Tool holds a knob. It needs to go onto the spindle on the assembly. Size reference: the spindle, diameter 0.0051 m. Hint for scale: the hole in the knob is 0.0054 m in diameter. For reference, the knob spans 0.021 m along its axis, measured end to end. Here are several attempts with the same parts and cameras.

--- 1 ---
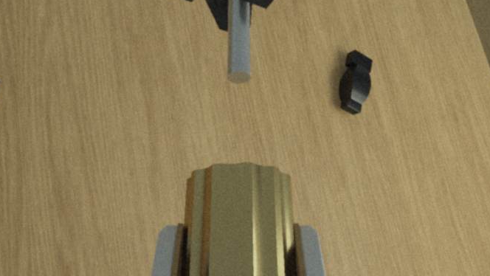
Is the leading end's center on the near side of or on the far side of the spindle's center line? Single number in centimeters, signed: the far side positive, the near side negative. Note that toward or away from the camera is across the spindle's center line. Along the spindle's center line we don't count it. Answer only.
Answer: 0.00

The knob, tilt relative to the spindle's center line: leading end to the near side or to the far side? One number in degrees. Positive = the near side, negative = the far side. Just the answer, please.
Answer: 0

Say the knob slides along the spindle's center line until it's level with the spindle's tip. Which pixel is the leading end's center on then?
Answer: (238, 77)

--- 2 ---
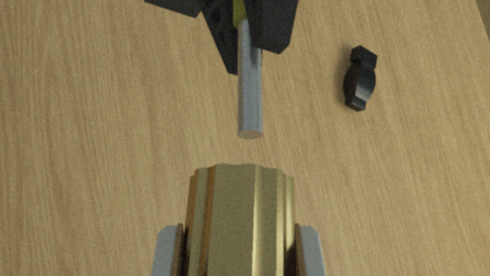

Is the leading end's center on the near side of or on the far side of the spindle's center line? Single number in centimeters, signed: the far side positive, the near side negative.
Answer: 0.01

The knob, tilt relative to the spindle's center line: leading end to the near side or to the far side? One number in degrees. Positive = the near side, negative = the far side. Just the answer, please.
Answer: -1

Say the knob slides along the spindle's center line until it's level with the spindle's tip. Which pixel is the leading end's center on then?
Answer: (242, 134)

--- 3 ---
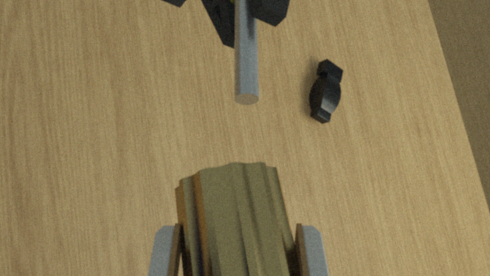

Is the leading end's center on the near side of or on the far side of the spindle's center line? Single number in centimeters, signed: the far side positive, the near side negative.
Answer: 0.20

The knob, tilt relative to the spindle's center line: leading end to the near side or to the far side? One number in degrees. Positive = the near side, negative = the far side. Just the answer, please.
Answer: 1

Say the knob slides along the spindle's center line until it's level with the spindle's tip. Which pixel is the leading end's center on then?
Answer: (228, 103)

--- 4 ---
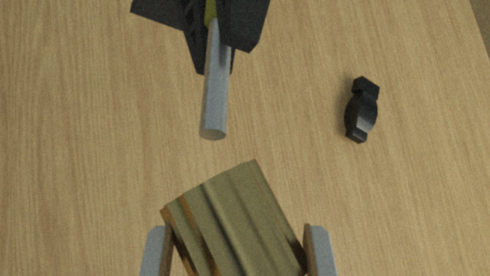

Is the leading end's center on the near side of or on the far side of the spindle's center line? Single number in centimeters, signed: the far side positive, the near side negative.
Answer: 0.41

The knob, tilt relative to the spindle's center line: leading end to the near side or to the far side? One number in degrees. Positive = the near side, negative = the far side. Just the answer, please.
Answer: 14

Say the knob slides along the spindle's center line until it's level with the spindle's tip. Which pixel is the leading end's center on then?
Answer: (211, 144)
